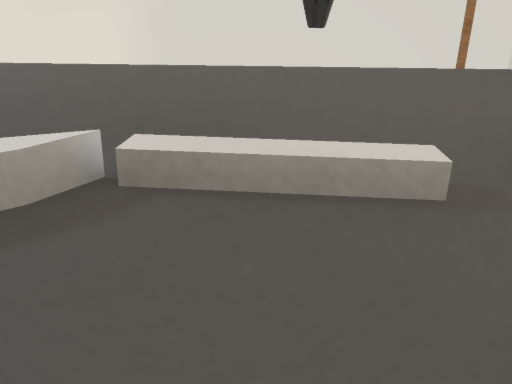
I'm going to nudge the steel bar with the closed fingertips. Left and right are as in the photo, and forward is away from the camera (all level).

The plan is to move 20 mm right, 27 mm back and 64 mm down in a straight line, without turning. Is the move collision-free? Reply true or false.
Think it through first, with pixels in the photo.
Path of the gripper's tip: [316, 28] to [345, 133]
Height above the table: 84 mm to 20 mm
Nothing is in the way.
Answer: true
